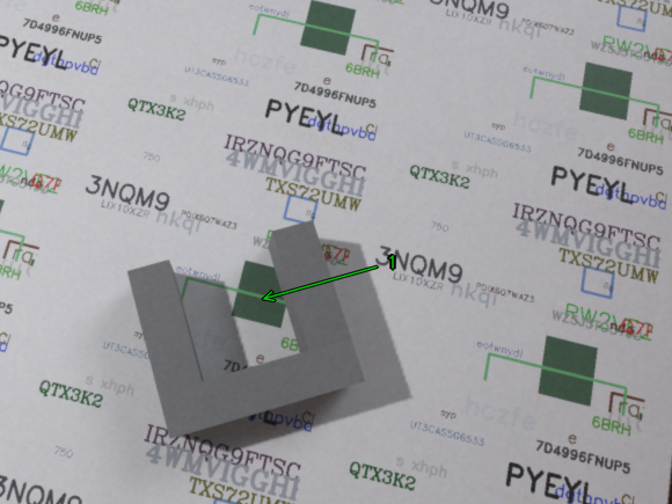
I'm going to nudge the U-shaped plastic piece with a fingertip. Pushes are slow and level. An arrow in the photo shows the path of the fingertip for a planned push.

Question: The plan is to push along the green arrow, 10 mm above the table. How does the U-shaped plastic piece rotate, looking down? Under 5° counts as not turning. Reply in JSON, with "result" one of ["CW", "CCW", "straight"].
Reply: {"result": "CCW"}
